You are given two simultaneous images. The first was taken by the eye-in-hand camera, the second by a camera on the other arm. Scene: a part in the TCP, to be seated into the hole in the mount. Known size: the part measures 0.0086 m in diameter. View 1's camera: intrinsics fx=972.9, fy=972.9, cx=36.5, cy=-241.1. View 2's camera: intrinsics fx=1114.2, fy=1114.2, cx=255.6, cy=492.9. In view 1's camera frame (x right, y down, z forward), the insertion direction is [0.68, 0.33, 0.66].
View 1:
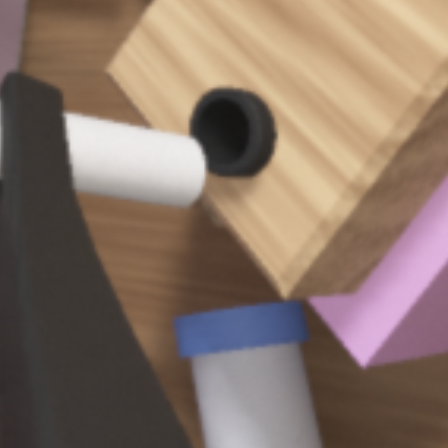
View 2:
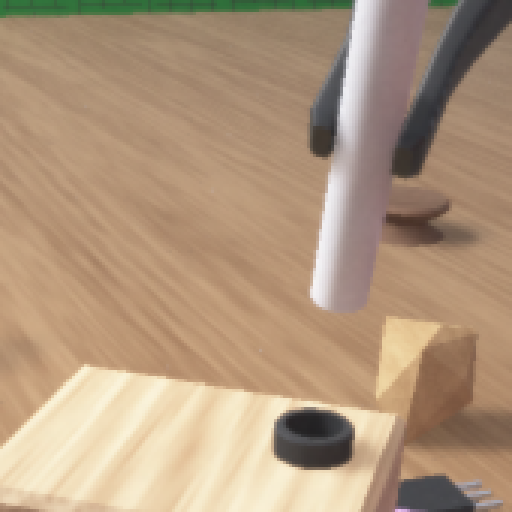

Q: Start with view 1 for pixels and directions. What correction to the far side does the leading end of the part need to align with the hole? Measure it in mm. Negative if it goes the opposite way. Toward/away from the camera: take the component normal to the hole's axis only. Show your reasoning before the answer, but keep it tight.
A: View 1: tip at [182, 171], hole at [222, 130]
View 2: tip at [339, 296], hole at [314, 424]
Let g be the gap along the axis, d the offset away from view 1's camera, and s the offset downward in view 1
s ≈ 5.8 mm
In view 1 it looks 4.7 mm out along the axis: 0.55 g + 0.84 d - 0.03 s = 4.7
In view 2 it looks 19.5 mm out along the axis: 0.89 g - 0.4 d + 0.22 s = 19.5
Solving: g = 17.8 mm, d = -5.9 mm
Answer: +5.9

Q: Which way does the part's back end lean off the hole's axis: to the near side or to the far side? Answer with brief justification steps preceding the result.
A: If it were straight, the part would be seen about 35° from end-on
It's seen about 51° from end-on
Its back end leans 51 - 35 = 16° to the far side, so its tip points to the near side
Answer: far side
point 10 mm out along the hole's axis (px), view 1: [183, 125]
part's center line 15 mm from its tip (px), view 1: [88, 154]
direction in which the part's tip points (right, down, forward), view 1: [0.84, 0.32, 0.44]
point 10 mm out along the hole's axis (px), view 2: [319, 364]
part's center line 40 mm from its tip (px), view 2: [386, 36]
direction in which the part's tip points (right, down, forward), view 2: [-0.09, 0.69, 0.72]
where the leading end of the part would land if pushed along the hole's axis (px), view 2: [330, 402]
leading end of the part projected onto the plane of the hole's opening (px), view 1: [256, 177]

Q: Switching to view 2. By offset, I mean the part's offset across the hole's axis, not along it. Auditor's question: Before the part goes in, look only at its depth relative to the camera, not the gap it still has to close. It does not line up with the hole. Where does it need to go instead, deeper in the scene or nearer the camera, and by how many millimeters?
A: Nearer the camera, 7.9 mm

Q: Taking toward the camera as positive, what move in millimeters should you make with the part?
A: 7.9 mm
